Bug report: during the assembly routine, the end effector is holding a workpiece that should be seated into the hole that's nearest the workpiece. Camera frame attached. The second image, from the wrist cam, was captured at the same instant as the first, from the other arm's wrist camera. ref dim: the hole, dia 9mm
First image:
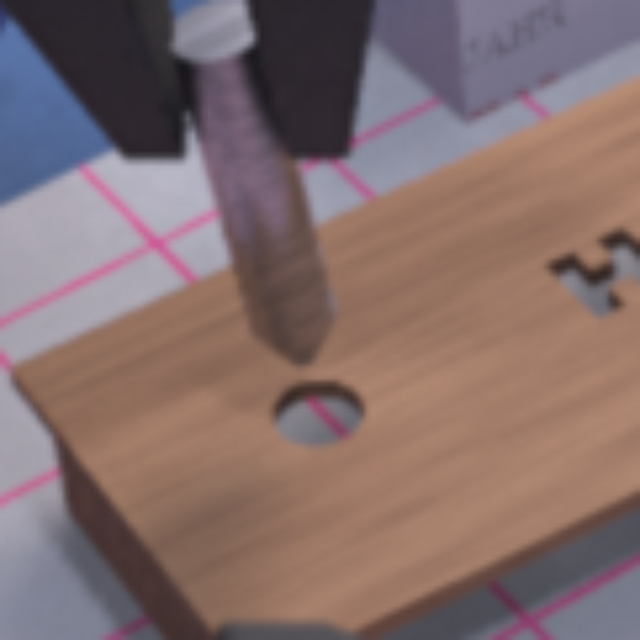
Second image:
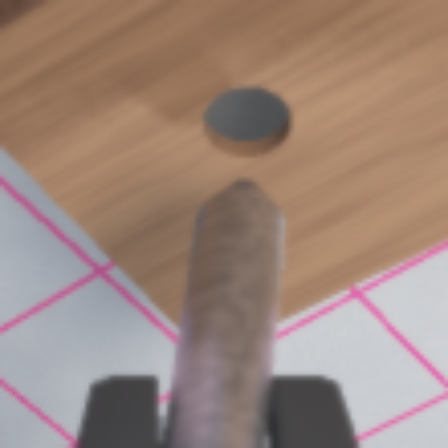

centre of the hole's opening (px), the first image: (317, 412)
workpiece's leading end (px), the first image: (302, 354)
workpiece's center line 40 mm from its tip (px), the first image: (216, 31)
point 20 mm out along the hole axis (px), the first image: (301, 265)
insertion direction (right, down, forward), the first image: [0.14, 0.73, 0.67]
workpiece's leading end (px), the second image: (244, 192)
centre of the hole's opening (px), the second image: (247, 122)
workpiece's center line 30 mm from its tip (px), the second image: (218, 410)
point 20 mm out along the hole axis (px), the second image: (256, 252)
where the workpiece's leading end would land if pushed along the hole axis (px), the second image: (241, 133)
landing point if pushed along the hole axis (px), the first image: (310, 423)
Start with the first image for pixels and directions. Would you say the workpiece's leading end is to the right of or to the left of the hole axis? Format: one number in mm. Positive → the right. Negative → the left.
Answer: -0.8
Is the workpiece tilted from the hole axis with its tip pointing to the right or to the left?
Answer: right
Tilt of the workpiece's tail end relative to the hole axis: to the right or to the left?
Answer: left
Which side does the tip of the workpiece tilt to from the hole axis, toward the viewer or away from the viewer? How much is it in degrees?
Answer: toward, 2°
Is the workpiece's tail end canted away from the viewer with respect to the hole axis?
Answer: yes
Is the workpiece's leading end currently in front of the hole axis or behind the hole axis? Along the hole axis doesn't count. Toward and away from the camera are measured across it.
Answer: in front
